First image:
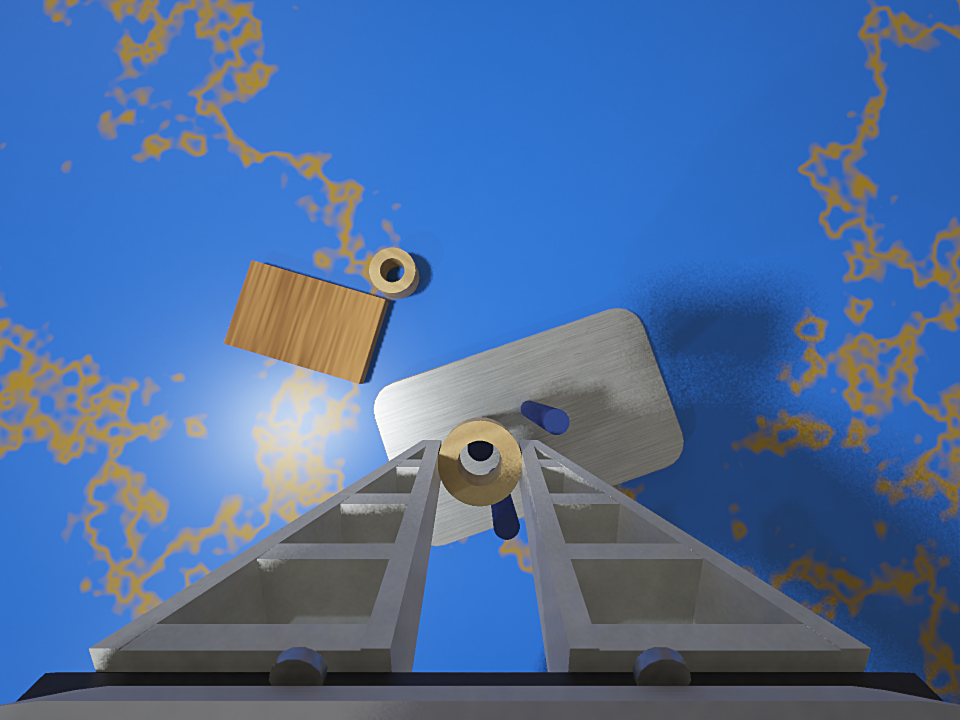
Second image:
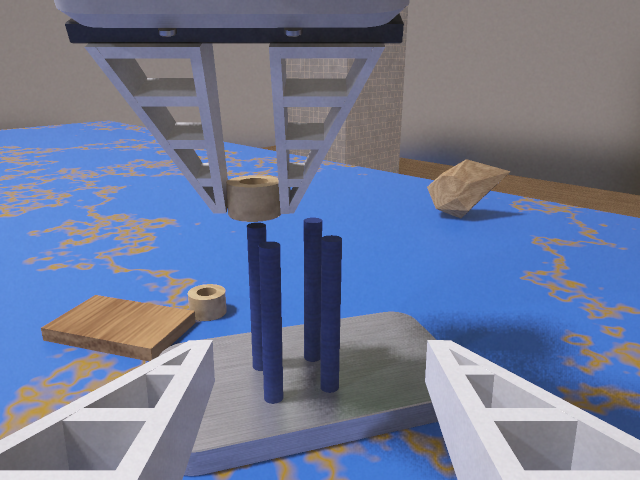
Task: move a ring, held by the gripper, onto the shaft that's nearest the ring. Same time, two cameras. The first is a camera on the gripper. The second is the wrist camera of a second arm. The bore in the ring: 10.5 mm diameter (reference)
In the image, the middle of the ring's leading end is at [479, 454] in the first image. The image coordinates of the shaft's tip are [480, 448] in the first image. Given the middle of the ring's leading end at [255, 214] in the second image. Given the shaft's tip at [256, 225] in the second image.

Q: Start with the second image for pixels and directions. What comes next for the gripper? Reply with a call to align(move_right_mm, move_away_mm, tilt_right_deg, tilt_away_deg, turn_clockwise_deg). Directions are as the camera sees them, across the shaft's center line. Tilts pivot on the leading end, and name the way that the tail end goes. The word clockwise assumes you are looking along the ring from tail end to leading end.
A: align(0.3, 1.0, 0, -1, 0)
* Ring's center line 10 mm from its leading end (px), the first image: [479, 461]
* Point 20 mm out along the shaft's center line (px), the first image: [481, 461]
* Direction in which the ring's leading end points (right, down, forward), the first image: [0.00, 0.07, 1.00]
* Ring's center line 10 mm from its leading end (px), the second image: [254, 187]
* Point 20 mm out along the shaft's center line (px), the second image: [254, 172]
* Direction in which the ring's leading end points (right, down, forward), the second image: [0.00, 0.94, 0.33]
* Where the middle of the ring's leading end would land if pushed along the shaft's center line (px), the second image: [255, 226]
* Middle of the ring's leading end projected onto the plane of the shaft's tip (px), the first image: [479, 451]
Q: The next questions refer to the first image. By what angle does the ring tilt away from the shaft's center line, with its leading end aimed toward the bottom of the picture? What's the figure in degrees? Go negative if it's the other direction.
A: 1
